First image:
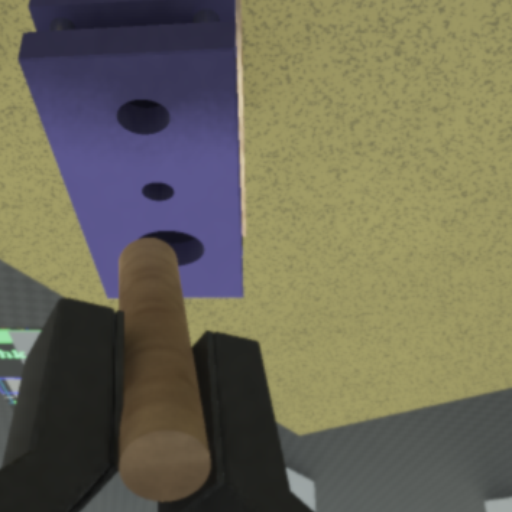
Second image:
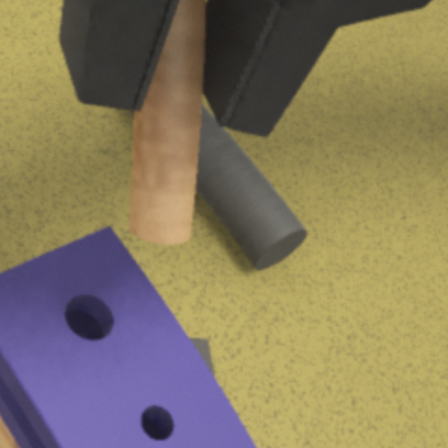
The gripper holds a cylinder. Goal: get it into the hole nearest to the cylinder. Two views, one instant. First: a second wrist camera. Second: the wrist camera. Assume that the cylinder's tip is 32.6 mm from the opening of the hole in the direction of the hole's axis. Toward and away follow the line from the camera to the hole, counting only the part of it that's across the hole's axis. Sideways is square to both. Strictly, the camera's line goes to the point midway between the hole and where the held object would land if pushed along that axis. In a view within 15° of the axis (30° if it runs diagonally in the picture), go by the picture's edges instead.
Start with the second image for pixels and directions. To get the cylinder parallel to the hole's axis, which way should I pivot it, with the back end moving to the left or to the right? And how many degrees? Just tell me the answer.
right, 25°

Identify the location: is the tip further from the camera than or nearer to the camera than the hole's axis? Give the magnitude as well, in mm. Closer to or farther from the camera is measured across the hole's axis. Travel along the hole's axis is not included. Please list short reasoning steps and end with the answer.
The second image: tip at (159, 231), hole at (89, 317)
The first image: tip at (147, 264), hole at (143, 117)
Let g be the gap along the axis, d the offset away from the second image's camera, and s the offset to the right in the second image
s ≈ 2.0 mm
In the second image it looks 18.9 mm out along the axis: 0.53 g + 0.85 d - 0.01 s = 18.9
In the first image it looks 25.1 mm out along the axis: 0.76 g - 0.38 d + 0.53 s = 25.1
Solving: g = 32.6 mm, d = 1.9 mm
Answer: further, 1.9 mm

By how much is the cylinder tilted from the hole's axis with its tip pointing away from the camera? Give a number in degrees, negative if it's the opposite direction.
-24
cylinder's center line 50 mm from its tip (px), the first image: (164, 463)
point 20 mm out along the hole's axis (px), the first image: (137, 201)
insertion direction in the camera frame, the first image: [0.05, -0.85, 0.52]
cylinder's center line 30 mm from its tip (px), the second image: (169, 53)
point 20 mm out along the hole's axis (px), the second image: (120, 268)
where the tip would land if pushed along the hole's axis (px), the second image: (101, 316)
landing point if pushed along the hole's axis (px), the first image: (156, 120)

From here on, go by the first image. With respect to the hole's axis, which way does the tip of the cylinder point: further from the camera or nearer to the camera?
further

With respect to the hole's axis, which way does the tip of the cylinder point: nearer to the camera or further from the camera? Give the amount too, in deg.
further, 34°
